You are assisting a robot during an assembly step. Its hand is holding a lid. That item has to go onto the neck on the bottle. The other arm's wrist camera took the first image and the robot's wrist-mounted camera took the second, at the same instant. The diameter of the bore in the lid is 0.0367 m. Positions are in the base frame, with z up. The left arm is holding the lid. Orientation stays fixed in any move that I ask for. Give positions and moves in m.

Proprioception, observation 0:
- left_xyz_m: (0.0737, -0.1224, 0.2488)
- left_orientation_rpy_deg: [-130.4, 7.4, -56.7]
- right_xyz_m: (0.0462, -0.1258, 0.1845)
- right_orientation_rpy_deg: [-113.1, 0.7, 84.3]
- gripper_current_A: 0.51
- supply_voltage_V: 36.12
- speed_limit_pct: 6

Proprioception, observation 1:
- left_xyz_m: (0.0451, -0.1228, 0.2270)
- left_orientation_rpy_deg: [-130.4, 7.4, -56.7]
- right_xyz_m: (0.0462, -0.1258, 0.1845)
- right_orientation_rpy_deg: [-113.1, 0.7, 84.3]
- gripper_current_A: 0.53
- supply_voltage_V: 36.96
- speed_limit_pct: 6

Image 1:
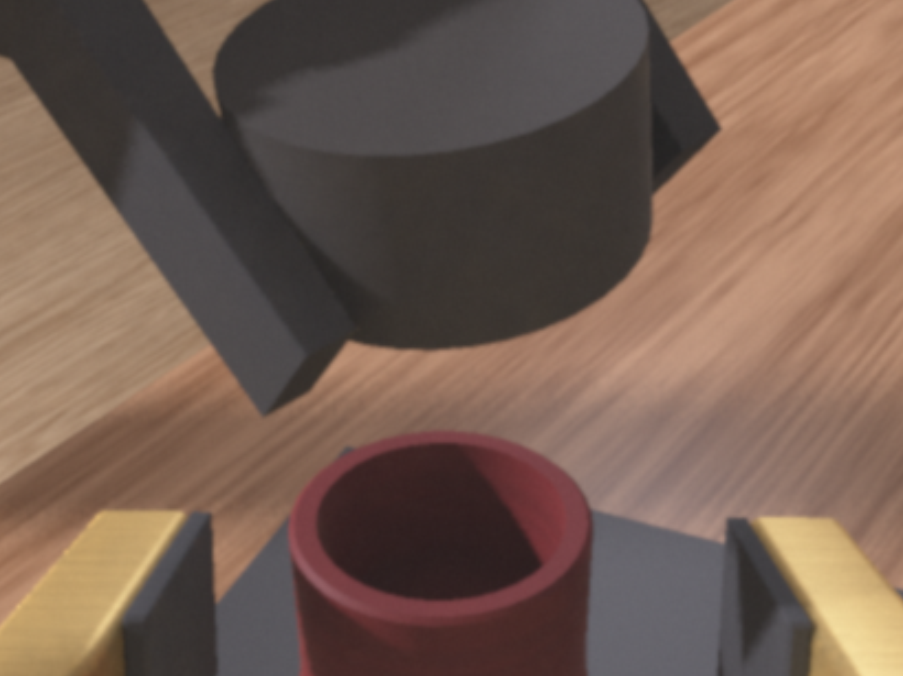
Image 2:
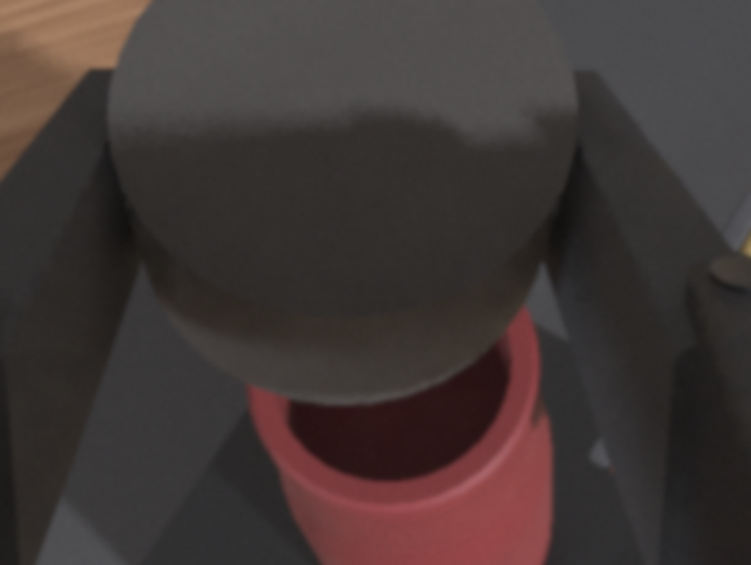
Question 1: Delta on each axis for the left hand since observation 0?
(-0.0286, -0.0004, -0.0218)

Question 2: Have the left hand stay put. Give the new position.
(0.0451, -0.1228, 0.2270)
